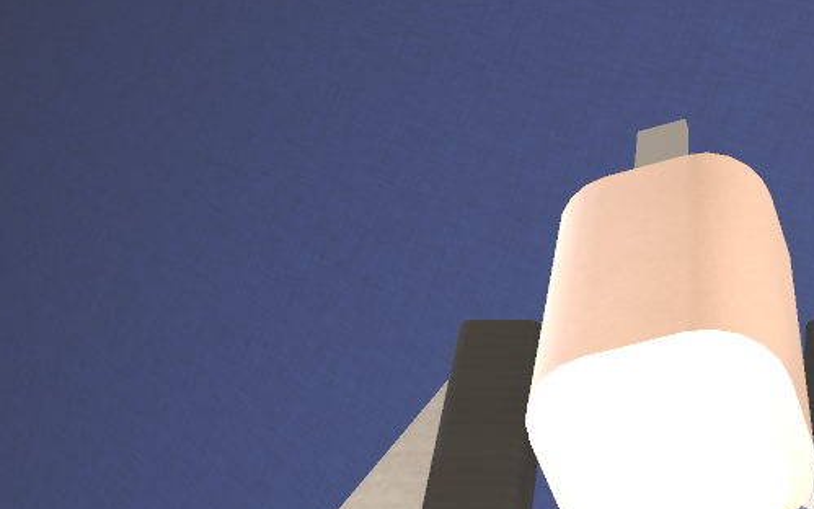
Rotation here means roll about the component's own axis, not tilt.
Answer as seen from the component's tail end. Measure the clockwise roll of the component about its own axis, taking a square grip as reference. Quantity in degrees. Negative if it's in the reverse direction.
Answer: -17
